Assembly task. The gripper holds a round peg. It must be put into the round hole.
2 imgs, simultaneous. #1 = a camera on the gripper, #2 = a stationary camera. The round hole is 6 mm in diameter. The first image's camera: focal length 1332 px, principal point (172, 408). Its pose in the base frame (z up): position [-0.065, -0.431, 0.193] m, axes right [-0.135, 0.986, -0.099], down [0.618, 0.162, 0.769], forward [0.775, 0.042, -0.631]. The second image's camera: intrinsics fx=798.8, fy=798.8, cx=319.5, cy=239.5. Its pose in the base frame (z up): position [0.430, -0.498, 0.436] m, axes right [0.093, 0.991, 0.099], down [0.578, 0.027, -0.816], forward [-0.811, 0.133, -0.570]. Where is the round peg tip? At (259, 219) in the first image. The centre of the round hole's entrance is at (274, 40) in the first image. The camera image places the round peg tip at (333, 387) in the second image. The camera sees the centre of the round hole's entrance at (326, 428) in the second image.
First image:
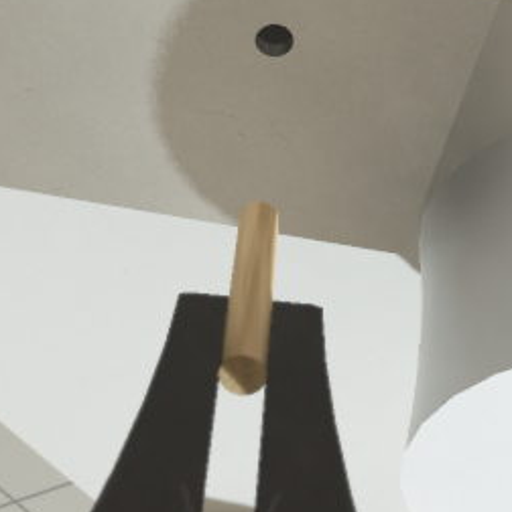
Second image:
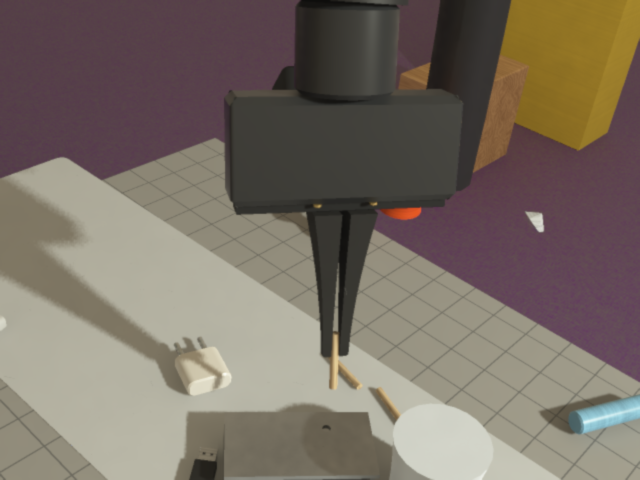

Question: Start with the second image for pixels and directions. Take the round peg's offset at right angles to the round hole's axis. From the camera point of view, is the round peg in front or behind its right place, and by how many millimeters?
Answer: In front, 0.7 mm
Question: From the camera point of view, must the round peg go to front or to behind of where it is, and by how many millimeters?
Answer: To behind, 0.7 mm
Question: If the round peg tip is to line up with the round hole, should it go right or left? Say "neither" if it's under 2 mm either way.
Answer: neither
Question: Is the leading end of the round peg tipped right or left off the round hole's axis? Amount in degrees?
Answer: 6° right
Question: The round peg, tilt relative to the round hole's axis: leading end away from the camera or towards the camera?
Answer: towards
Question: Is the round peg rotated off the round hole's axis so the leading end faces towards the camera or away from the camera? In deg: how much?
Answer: 15° towards
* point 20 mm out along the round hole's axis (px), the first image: (267, 121)
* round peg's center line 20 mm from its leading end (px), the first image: (251, 290)
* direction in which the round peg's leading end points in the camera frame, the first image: [0.10, -0.56, 0.82]
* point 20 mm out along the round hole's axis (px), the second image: (329, 408)
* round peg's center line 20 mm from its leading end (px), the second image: (334, 360)
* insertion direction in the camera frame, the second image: [-0.10, 0.82, 0.57]
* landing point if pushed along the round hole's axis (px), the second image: (326, 429)
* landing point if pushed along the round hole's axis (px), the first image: (274, 44)
